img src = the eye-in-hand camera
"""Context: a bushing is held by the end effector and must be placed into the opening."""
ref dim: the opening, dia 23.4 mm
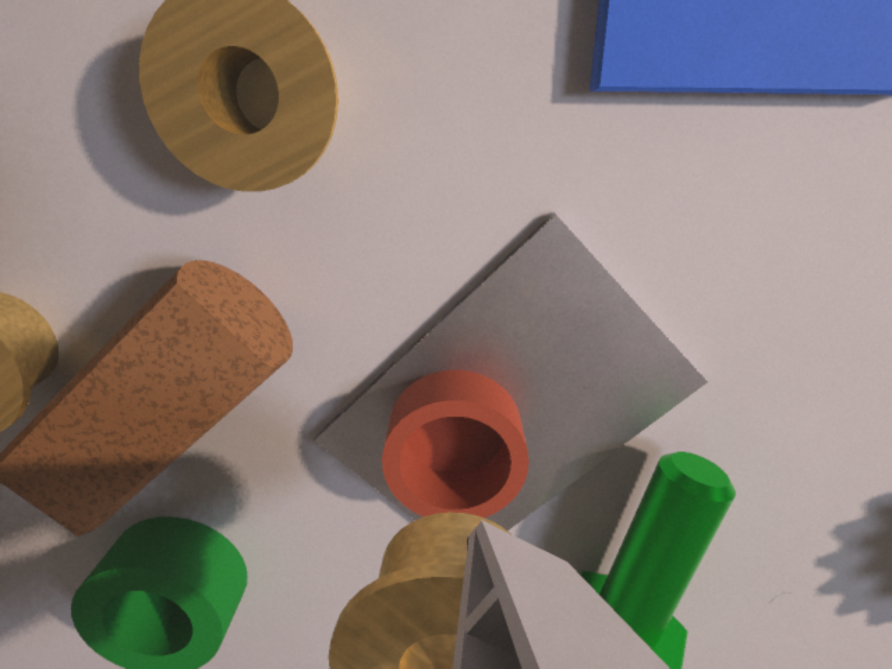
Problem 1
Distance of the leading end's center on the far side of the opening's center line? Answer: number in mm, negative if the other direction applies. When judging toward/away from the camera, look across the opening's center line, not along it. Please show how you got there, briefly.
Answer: Leading end at x=455, y=573, opening at x=455, y=464
Gap along the axis ≈ 29.6 mm
Pushed straight in, it lands at x=454, y=460
Its miss has a component of 4.8 px to the near side
Scale that way ≈ 4.0 px/mm
Offset = 4.8 / 4.0 = 1.2 mm
So: -1.2
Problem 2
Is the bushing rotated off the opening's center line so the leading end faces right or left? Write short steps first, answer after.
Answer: Leading end at x=455, y=573
10 mm back along its center line: x=452, y=629
If it were straight, that would be at x=455, y=630
The difference has a component of 3.7 px left
At about 7.23 px/mm, that's 3.7 / 7.23 = 0.5 mm
Its tail end leans asin(0.5 / 10) = 3° that way, so its leading end points right
So: right
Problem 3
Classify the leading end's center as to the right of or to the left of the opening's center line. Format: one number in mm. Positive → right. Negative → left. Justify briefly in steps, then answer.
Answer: Leading end at x=455, y=573, opening at x=455, y=464
Gap along the axis ≈ 29.6 mm
Pushed straight in, it lands at x=454, y=460
Its miss has a component of 0.6 px left
Scale that way ≈ 4.79 px/mm
Offset = 0.6 / 4.79 = 0.1 mm
So: -0.1
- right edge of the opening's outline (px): x=511, y=464
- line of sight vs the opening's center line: 36°
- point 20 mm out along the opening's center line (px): x=455, y=534
